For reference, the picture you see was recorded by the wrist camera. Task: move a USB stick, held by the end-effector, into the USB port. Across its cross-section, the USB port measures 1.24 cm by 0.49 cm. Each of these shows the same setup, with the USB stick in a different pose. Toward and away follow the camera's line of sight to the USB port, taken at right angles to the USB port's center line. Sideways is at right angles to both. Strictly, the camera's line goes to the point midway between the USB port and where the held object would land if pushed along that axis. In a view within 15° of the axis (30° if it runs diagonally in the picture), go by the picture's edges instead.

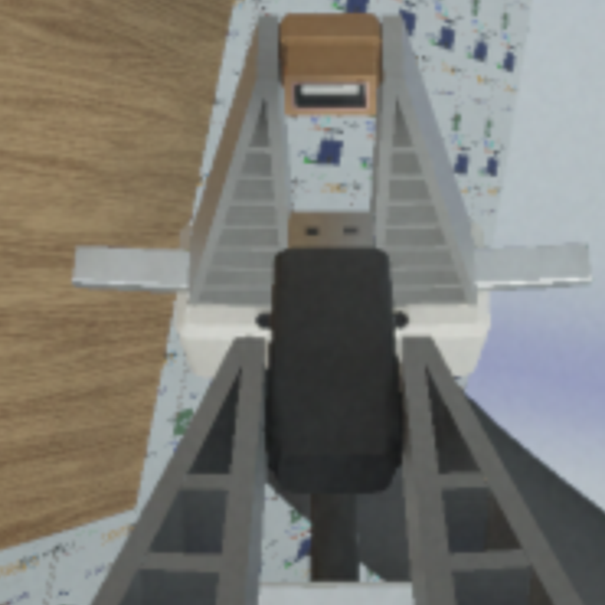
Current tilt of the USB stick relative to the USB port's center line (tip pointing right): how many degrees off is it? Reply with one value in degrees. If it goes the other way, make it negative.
0
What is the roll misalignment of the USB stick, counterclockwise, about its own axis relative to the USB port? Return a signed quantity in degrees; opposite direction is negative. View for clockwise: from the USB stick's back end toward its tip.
0
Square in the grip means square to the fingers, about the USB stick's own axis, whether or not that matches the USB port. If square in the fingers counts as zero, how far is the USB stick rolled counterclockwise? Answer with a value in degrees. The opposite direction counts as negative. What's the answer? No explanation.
0
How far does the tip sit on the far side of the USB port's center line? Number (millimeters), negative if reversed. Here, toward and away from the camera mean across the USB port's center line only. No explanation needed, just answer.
-0.1
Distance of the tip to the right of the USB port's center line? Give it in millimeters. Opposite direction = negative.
0.0
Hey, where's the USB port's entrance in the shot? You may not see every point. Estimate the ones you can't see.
[330, 95]

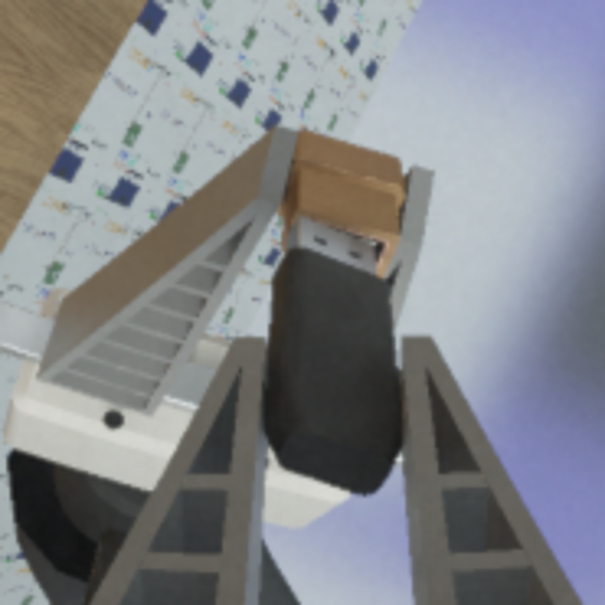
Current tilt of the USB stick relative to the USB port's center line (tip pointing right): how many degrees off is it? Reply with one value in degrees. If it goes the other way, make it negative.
0
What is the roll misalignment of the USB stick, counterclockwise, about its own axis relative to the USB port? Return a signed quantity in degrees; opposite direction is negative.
-7
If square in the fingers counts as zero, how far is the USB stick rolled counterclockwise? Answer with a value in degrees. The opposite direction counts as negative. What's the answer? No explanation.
-26
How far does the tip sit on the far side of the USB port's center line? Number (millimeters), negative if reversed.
-0.6
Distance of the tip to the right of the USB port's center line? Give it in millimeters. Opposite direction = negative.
-1.4
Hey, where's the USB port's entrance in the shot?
[340, 244]

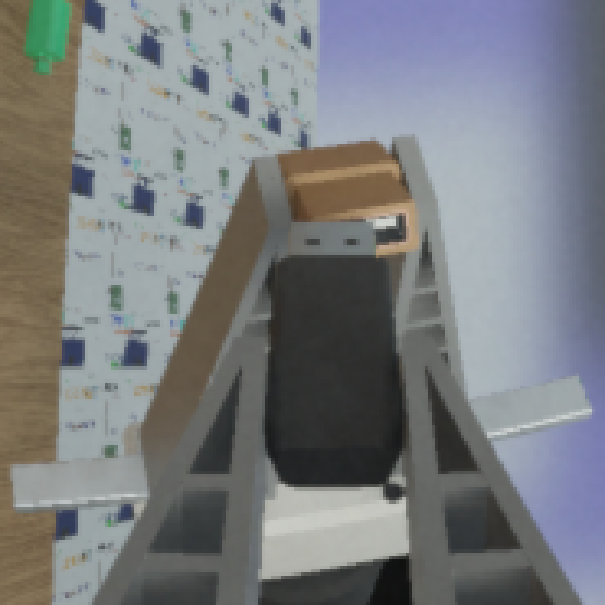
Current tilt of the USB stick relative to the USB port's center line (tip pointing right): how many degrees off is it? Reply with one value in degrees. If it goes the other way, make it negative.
14
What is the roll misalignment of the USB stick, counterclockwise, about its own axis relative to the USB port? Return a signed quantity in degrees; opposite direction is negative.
-3
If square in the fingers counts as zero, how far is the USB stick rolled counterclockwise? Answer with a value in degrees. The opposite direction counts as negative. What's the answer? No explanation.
0
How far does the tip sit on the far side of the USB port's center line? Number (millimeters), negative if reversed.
-3.2
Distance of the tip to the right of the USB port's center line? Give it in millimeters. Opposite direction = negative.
-4.2
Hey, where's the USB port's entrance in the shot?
[365, 233]

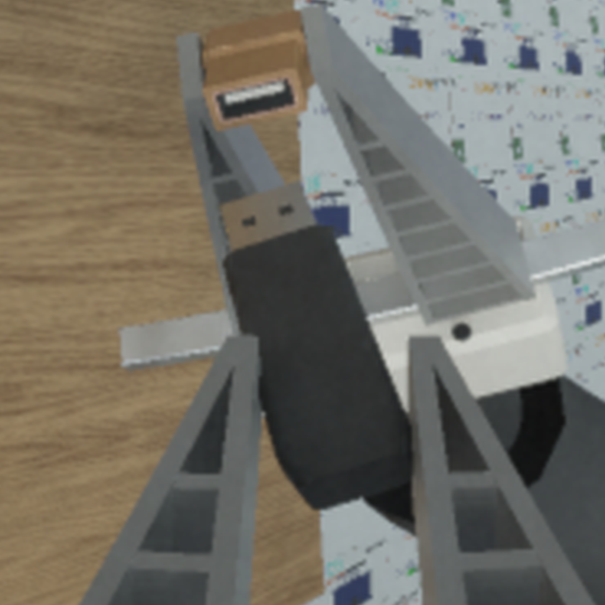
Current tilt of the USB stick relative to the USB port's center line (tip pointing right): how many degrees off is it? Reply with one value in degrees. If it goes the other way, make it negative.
-14
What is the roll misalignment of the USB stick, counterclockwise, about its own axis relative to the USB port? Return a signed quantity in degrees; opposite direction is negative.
0
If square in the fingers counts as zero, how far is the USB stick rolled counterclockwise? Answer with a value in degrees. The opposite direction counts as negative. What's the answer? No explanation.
14
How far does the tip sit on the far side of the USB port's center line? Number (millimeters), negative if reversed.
2.5
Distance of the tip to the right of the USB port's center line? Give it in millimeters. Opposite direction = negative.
3.0
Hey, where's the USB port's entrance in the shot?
[255, 99]

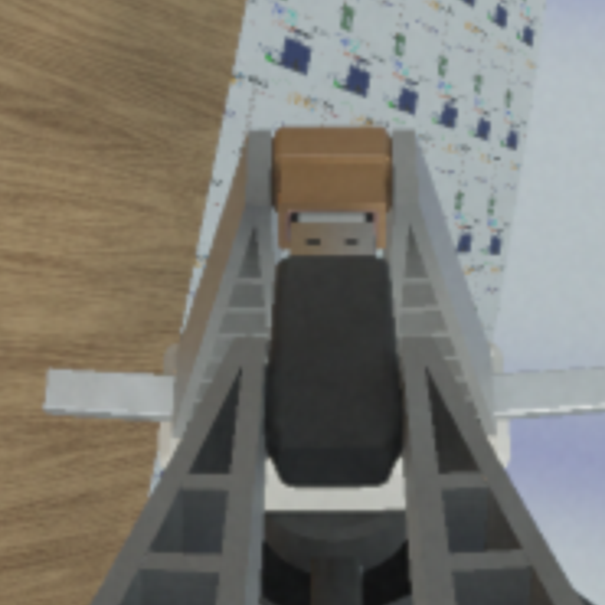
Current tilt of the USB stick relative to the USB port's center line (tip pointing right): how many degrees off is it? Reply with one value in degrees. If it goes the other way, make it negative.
0
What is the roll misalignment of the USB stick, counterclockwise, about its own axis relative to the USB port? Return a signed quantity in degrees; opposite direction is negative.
0
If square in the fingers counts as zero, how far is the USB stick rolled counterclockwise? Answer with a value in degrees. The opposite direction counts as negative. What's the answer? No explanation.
0
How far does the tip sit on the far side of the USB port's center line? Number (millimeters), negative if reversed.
0.0
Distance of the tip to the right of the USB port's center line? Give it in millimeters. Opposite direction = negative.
0.0
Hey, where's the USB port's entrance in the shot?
[332, 226]

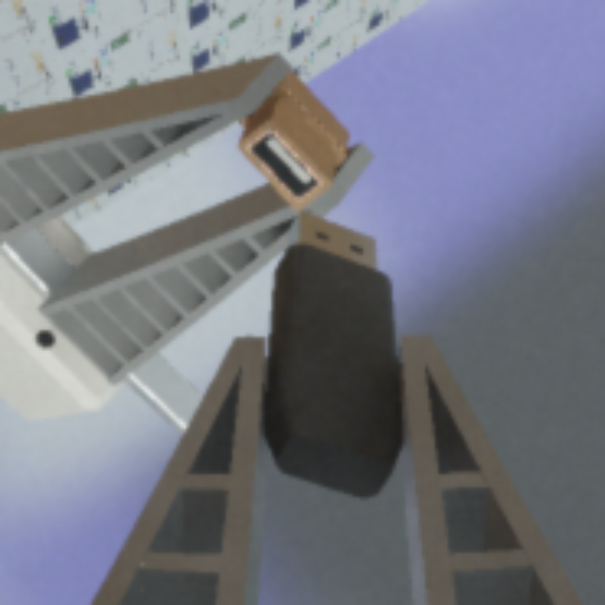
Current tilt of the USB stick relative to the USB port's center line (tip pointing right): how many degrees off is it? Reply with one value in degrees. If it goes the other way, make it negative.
-5
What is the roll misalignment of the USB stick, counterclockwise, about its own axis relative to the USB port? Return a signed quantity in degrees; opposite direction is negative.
24
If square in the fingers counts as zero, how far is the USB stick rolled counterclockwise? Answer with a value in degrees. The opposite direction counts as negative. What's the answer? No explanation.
-25
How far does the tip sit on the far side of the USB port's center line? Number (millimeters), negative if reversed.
-3.7
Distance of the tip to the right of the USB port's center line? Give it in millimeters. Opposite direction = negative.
9.6
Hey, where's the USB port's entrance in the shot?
[284, 165]

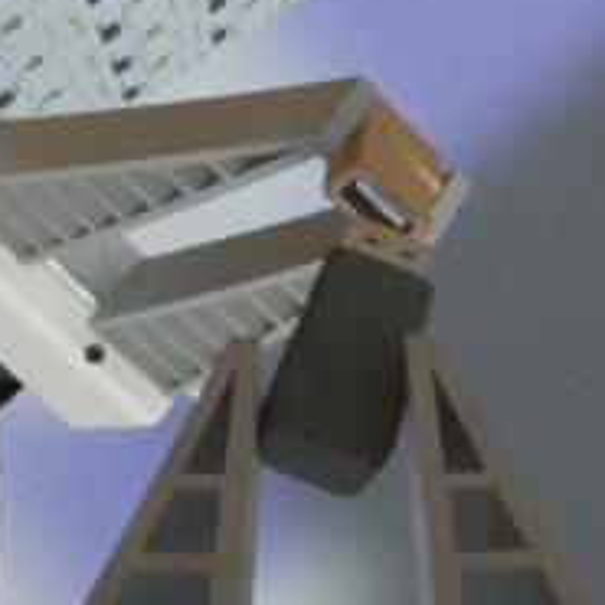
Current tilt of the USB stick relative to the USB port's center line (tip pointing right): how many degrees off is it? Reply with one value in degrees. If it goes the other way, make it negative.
7
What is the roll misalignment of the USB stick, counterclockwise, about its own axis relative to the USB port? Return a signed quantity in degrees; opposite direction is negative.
26
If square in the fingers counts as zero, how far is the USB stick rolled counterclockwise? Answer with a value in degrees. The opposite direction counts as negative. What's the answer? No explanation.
-21
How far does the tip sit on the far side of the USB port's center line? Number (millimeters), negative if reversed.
2.3
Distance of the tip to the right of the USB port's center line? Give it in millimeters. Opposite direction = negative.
2.2
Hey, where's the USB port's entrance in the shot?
[376, 210]

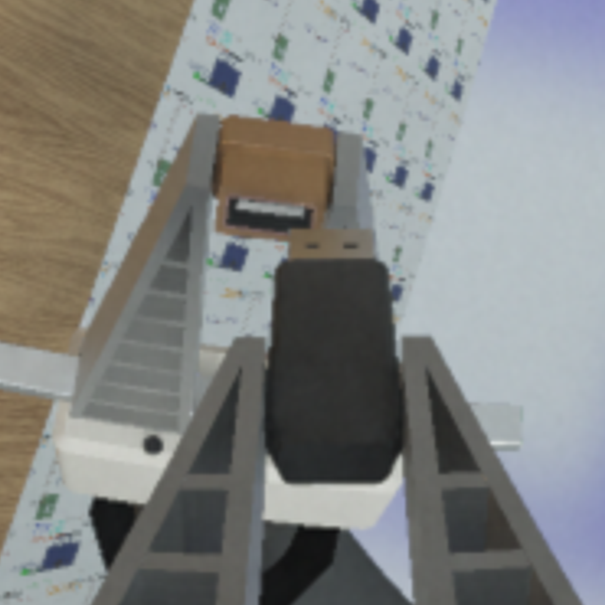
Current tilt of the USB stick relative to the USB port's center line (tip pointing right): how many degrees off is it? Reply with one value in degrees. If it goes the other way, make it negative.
0
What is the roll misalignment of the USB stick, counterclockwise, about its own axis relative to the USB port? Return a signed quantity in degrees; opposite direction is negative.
8
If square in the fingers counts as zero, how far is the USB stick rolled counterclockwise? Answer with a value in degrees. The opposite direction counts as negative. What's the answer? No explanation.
0
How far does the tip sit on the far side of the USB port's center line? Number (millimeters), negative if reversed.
1.5
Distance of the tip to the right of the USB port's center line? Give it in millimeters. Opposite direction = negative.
9.0
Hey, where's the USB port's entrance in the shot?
[269, 216]
